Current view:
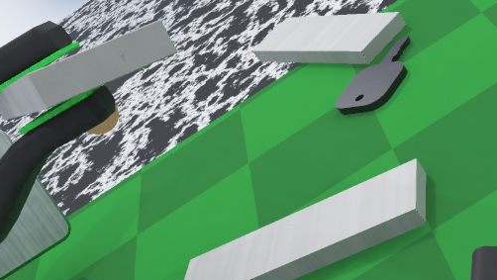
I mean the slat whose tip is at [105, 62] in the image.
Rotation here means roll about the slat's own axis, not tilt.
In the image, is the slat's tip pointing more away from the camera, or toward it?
Toward

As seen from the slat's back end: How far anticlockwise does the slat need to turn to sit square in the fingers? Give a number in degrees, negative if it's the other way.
-8

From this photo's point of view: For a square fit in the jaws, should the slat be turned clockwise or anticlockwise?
Anticlockwise
